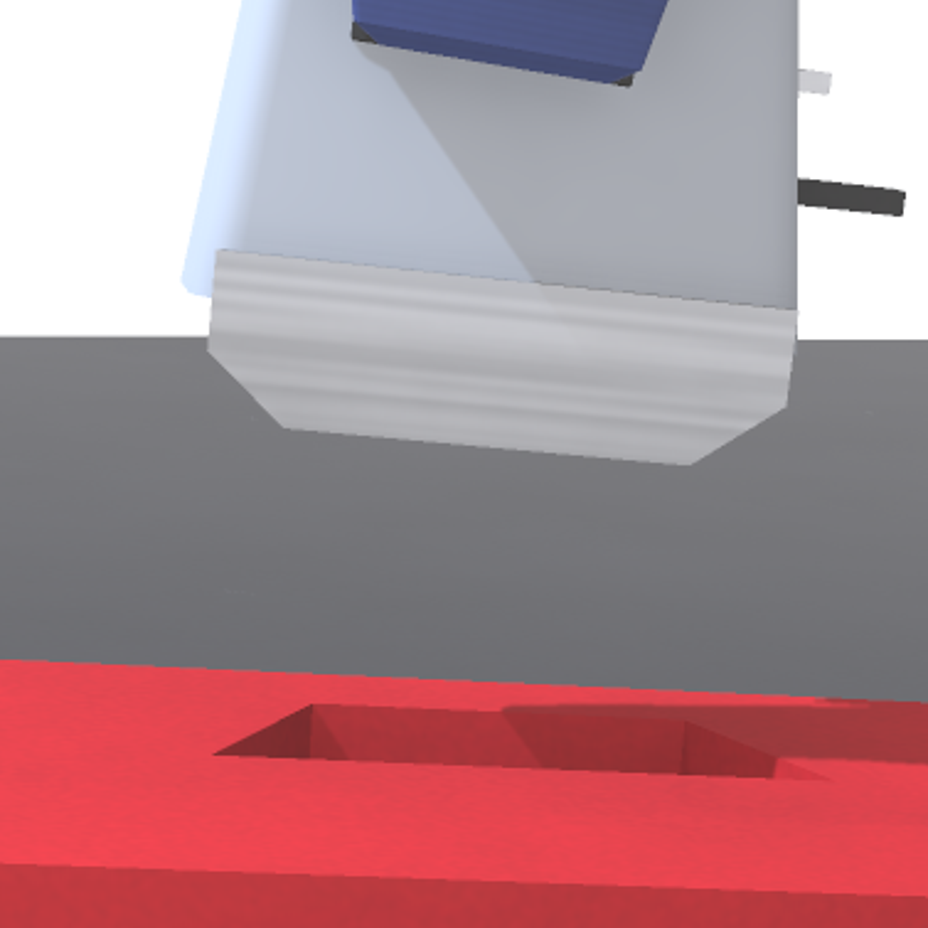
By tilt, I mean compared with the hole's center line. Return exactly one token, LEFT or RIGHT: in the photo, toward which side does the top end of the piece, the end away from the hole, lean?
RIGHT
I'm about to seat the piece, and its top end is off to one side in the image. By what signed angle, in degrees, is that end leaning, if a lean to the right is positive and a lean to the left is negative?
2.3°
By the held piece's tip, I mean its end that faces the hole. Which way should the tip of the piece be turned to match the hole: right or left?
Right
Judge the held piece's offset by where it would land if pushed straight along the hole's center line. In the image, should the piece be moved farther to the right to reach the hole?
Yes
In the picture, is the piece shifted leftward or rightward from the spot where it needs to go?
It's shifted leftward.
